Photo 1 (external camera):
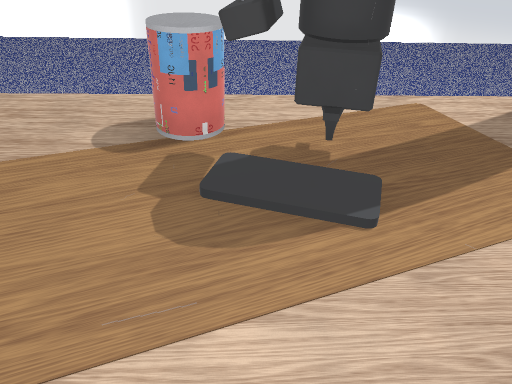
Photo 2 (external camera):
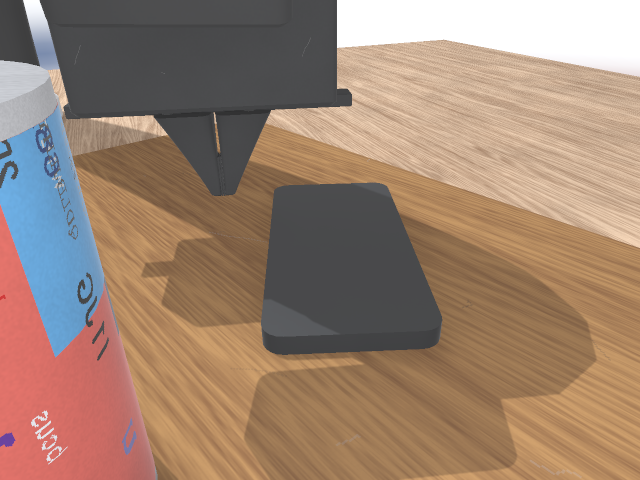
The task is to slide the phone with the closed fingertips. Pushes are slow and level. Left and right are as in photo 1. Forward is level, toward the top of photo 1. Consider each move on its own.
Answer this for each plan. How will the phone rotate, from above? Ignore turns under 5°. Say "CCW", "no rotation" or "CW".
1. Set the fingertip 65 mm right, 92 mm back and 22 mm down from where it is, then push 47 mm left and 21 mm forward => no rotation
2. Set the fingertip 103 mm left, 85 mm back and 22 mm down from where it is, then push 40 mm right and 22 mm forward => CW
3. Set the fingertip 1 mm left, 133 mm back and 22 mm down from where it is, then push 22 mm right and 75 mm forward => CCW
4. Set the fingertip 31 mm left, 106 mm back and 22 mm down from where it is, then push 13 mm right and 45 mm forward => CCW
